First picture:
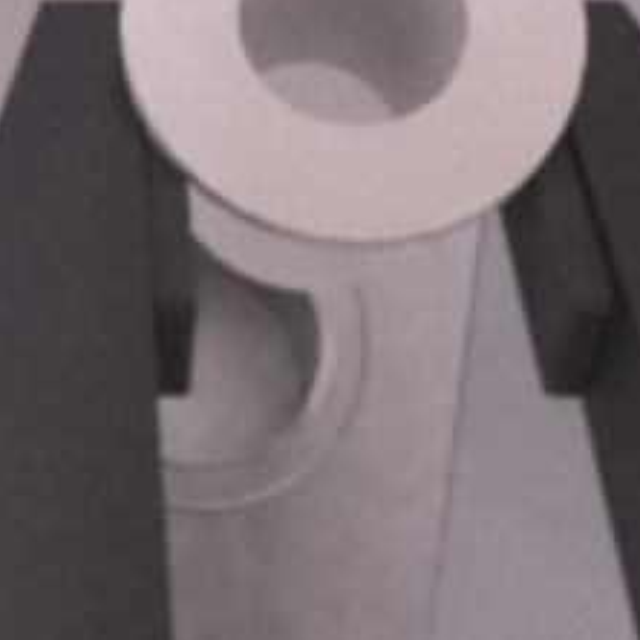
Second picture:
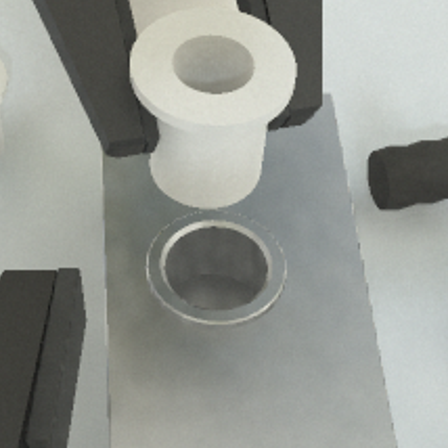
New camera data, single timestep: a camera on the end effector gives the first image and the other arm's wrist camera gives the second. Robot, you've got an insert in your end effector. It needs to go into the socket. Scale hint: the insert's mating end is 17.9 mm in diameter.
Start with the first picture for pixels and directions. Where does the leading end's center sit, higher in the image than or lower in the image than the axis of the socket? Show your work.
Leading end at (307, 151), socket at (198, 336)
Gap along the axis ≈ 33.8 mm
Pushed straight in, it lands at (254, 287)
Its miss has a component of 49.0 px toward the top of the picture
Scale that way ≈ 12.42 px/mm
Offset = 49.0 / 12.42 = 3.9 mm
So: higher

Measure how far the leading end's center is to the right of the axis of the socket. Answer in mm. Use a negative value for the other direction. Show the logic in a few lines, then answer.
Leading end at (307, 151), socket at (198, 336)
Gap along the axis ≈ 33.8 mm
Pushed straight in, it lands at (254, 287)
Its miss has a component of 58.1 px right
Scale that way ≈ 12.71 px/mm
Offset = 58.1 / 12.71 = 4.6 mm
So: 4.6

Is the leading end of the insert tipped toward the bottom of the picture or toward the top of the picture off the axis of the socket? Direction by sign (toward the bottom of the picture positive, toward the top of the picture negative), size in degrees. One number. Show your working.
Leading end at (307, 151)
20 mm back along its center line: (347, 32)
If it were straight, that would be at (353, 33)
The difference has a component of 0.6 px toward the top of the picture
At about 17.43 px/mm, that's 0.6 / 17.43 = 0.0 mm
Its top leans asin(0.0 / 20) = 0° that way
So: 0
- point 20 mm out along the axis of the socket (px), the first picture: (218, 270)
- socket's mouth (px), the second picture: (216, 264)
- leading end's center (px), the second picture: (205, 165)
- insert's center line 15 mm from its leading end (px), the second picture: (210, 98)
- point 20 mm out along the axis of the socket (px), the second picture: (221, 196)
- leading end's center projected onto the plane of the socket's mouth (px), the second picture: (198, 285)
